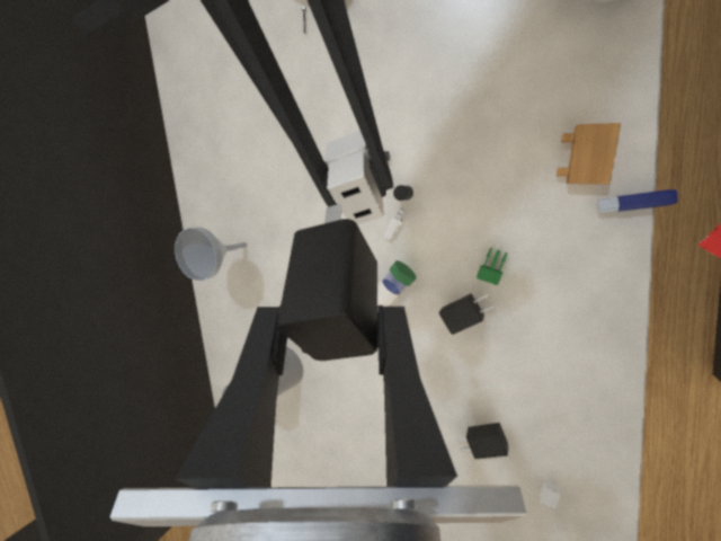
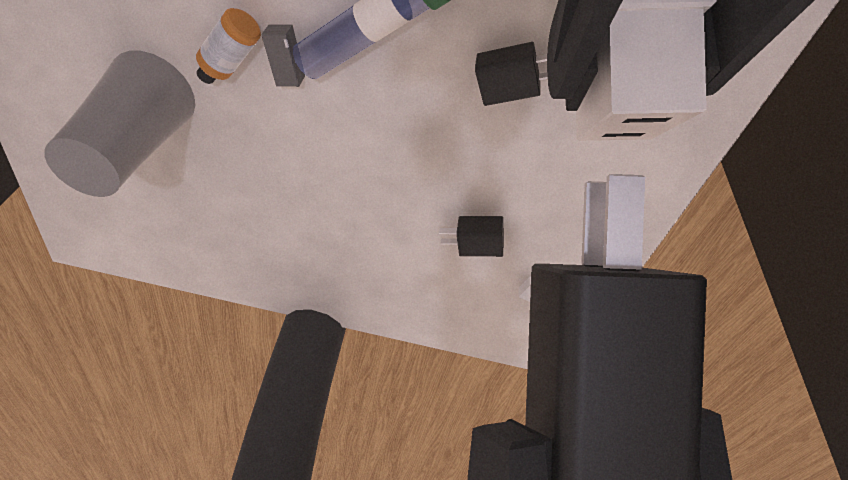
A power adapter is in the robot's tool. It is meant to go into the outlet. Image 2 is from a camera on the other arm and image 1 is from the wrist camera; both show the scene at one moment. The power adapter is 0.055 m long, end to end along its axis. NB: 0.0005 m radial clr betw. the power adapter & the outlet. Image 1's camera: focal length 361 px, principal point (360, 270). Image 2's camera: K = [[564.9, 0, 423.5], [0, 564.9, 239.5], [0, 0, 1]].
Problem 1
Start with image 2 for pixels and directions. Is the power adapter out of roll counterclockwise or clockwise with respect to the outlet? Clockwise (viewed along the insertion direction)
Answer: clockwise

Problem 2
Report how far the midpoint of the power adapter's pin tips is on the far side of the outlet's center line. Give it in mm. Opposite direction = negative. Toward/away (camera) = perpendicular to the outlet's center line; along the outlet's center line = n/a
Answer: -5.5

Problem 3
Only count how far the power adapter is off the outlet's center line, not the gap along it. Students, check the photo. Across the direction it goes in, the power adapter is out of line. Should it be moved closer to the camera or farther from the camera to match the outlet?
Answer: Farther

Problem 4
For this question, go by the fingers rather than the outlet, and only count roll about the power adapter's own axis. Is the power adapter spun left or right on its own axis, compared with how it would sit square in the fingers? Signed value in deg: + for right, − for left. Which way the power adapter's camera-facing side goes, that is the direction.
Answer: -21

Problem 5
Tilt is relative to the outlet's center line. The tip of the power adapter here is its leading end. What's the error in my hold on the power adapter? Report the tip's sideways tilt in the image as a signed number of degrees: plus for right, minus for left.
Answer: 4°

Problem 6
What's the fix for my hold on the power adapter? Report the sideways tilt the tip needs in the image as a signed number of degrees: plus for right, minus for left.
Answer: -4°

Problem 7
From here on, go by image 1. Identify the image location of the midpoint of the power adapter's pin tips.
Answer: (340, 217)

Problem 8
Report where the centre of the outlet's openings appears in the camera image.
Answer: (356, 203)

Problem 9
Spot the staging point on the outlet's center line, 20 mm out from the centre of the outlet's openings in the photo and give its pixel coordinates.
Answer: (357, 236)

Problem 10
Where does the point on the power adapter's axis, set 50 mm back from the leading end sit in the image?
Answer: (330, 327)

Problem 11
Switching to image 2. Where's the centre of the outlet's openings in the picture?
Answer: (634, 128)

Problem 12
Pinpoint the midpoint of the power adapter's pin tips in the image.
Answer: (613, 178)

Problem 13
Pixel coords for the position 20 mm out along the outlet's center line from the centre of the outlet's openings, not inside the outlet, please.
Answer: (637, 231)

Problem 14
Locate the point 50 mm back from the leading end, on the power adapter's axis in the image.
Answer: (602, 445)

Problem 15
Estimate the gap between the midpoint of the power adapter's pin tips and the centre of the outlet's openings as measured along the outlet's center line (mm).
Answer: 10.2 mm

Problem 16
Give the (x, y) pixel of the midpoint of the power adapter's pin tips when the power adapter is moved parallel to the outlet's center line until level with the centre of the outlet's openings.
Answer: (611, 124)

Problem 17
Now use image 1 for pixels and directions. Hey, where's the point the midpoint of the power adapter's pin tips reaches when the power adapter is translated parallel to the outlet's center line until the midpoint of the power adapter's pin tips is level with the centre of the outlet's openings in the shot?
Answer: (341, 201)
